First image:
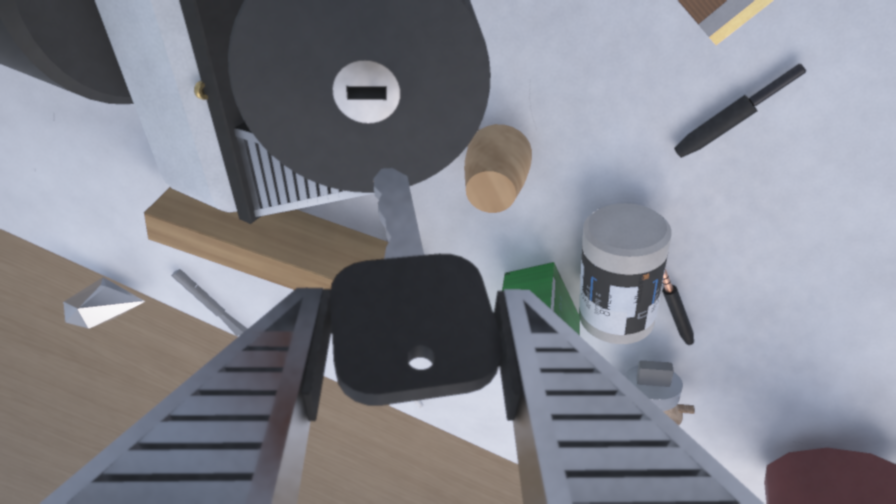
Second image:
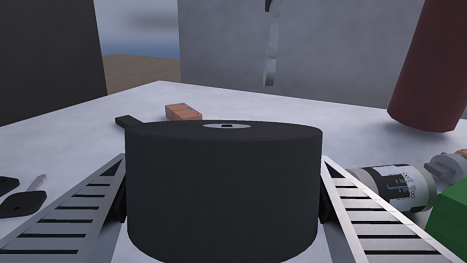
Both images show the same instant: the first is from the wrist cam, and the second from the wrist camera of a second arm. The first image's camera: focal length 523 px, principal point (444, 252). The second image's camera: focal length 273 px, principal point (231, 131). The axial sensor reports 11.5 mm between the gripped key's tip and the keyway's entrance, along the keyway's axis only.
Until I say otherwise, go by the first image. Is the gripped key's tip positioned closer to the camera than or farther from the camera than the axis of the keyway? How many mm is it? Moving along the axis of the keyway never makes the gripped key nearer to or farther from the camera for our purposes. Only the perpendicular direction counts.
Farther, 12 mm
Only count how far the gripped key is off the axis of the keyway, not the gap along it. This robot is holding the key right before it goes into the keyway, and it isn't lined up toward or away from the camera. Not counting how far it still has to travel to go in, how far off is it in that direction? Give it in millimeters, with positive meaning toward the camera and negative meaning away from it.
-12 mm
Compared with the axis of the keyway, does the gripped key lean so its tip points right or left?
Left
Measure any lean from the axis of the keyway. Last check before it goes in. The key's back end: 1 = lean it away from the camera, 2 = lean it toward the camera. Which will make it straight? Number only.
2
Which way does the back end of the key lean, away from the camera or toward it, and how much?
Away from the camera, 4.0 degrees.
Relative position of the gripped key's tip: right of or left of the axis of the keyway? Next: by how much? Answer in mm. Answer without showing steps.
Right, 5 mm
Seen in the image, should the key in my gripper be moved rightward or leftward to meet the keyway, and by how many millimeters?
Leftward, 5 mm
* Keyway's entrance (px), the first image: (366, 92)
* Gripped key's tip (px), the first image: (387, 173)
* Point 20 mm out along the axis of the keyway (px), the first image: (363, 143)
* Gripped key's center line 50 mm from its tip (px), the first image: (425, 389)
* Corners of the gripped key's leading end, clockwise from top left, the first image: (381, 168), (392, 168), (392, 177), (381, 178)
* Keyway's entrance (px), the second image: (226, 125)
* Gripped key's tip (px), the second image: (268, 86)
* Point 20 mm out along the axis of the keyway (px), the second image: (227, 54)
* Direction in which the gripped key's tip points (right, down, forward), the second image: [-0.09, 1.00, 0.00]
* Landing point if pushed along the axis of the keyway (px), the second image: (266, 125)
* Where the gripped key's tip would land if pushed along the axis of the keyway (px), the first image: (386, 144)
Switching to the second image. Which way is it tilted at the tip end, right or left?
left
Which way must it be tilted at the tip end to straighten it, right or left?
right
